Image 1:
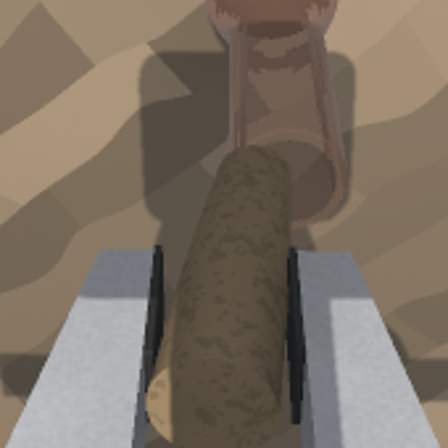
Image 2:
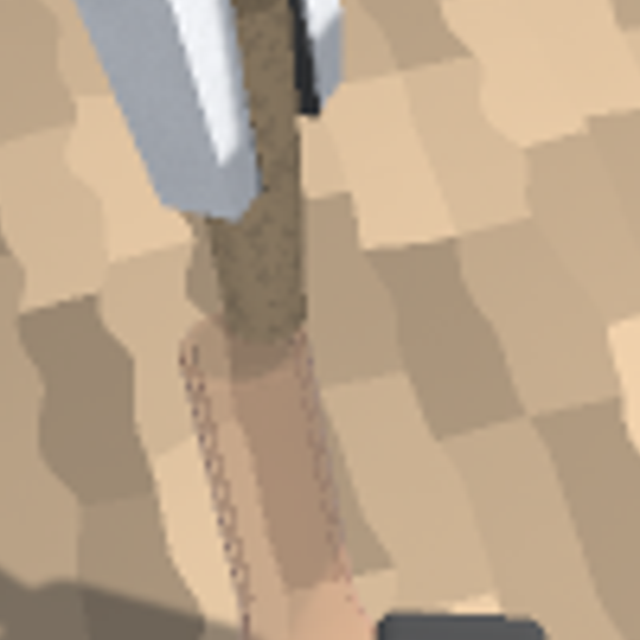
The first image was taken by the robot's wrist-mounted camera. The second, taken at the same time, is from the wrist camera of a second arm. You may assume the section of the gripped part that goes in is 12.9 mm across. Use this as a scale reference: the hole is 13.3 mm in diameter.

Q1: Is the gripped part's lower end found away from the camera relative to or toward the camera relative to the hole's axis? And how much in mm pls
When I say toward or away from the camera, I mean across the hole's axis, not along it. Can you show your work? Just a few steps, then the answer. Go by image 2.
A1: Image 2: tip at [266, 319], hole at [243, 345]
Image 1: tip at [254, 177], hole at [288, 182]
Let g be the gap along the axis, d the offset away from image 2's camera, and s the offset to the right in image 2
s ≈ 3.6 mm
In image 2 it looks 2.6 mm out along the axis: 0.76 g + 0.65 d - 0.01 s = 2.6
In image 1 it looks -4.5 mm across the axis (right is positive): -0.88 d - 0.48 s = -4.5
Solving: g = 0.8 mm, d = 3.2 mm
Answer: away, 3.2 mm

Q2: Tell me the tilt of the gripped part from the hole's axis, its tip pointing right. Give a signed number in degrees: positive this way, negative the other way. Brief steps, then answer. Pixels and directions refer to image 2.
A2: Tip at [266, 319]
10 mm back along its center line: [258, 253]
If it were straight, that would be at [254, 258]
The difference has a component of 5.3 px right
At about 8.04 px/mm, that's 5.3 / 8.04 = 0.7 mm
Its rear end leans asin(0.7 / 10) = 4° that way, so its tip points left
Answer: -4

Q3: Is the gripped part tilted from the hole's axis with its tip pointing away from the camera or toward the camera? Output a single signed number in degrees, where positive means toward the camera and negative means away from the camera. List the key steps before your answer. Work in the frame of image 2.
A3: Tip at [266, 319]
10 mm back along its center line: [258, 253]
If it were straight, that would be at [254, 258]
The difference has a component of 4.5 px away from the camera
At about 5.08 px/mm, that's 4.5 / 5.08 = 0.9 mm
Its rear end leans asin(0.9 / 10) = 5° that way, so its tip points toward the camera
Answer: +5

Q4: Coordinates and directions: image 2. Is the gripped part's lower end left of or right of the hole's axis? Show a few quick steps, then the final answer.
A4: Tip at [266, 319], hole at [243, 345]
Gap along the axis ≈ 0.7 mm
Pushed straight in, it lands at [267, 323]
Its miss has a component of 28.2 px right
Scale that way ≈ 7.86 px/mm
Offset = 28.2 / 7.86 = 3.6 mm
Answer: right
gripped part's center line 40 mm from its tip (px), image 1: [218, 373]
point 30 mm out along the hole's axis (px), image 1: [299, 320]
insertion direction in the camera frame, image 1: [0.02, -0.57, 0.82]
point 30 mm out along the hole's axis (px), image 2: [202, 152]
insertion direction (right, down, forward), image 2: [0.11, 0.65, 0.75]
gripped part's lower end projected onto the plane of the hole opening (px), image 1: [254, 175]
